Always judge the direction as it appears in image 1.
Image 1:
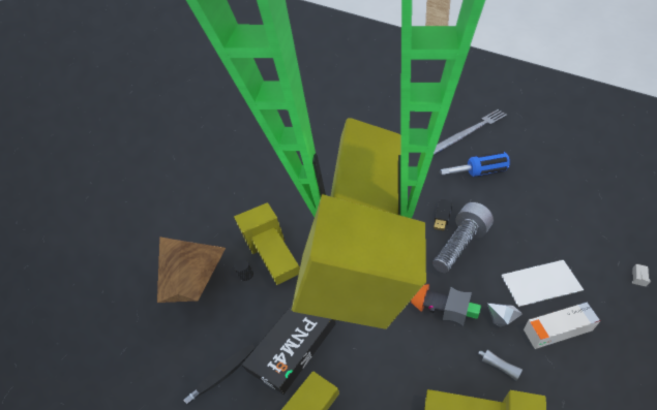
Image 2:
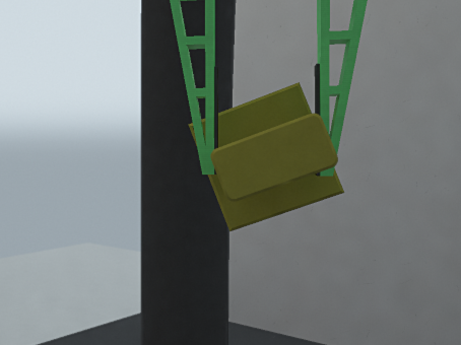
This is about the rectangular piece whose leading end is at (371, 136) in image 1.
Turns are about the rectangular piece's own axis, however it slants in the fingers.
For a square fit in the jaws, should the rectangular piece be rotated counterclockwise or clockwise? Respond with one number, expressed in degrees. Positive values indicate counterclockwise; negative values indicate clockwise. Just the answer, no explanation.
21
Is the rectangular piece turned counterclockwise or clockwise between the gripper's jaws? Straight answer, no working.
clockwise
